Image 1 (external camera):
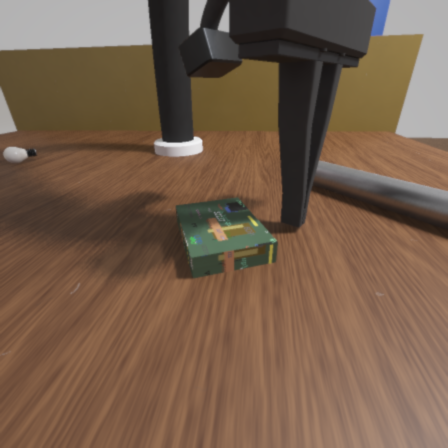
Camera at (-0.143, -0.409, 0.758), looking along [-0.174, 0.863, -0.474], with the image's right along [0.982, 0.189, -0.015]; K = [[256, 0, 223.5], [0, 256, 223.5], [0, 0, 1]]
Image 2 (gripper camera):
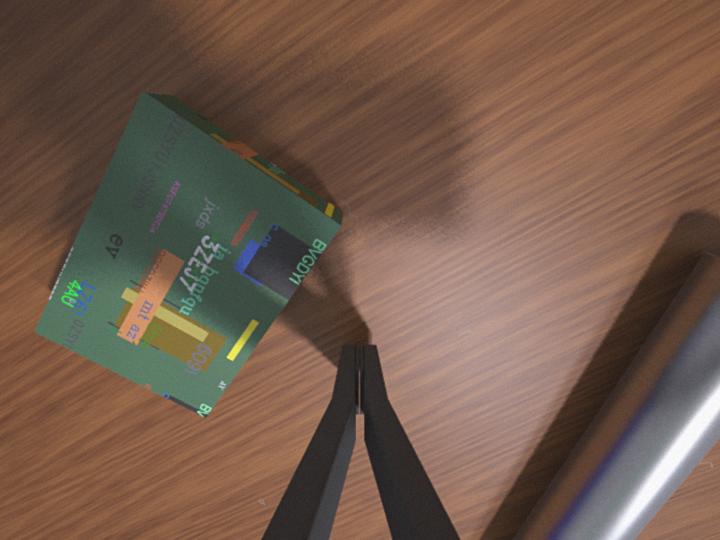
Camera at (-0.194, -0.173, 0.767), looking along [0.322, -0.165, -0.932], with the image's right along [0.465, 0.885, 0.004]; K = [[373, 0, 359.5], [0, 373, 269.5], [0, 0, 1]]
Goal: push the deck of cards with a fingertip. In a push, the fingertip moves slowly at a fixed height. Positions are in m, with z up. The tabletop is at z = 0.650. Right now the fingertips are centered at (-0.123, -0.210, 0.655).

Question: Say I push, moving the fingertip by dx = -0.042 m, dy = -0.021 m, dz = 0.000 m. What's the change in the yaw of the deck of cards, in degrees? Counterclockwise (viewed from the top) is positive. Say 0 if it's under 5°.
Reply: 0

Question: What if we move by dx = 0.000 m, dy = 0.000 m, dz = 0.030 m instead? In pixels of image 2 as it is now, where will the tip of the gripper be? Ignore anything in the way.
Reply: (359, 429)

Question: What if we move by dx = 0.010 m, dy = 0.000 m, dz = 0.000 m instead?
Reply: (373, 387)

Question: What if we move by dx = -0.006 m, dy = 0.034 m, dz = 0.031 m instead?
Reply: (465, 371)

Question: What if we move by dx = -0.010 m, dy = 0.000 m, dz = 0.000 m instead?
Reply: (345, 343)
